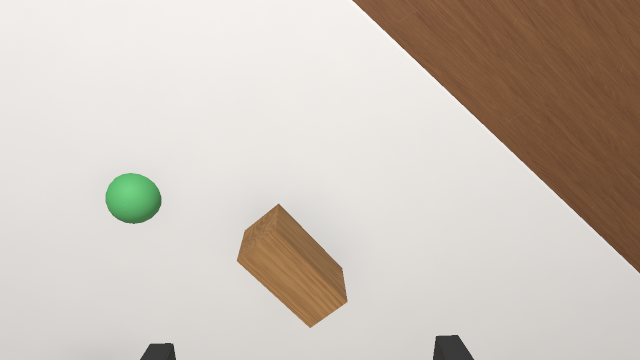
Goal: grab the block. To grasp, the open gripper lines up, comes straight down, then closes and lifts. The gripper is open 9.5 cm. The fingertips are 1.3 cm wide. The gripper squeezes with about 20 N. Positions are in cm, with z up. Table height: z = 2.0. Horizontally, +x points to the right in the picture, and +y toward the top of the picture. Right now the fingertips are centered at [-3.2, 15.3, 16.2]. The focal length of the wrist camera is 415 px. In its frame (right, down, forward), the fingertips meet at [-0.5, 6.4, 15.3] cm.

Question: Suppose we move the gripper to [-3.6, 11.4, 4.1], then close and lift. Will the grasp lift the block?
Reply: Yes.

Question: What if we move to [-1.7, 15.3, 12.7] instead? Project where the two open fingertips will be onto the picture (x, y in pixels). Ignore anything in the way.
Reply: [232, 295] and [443, 290]
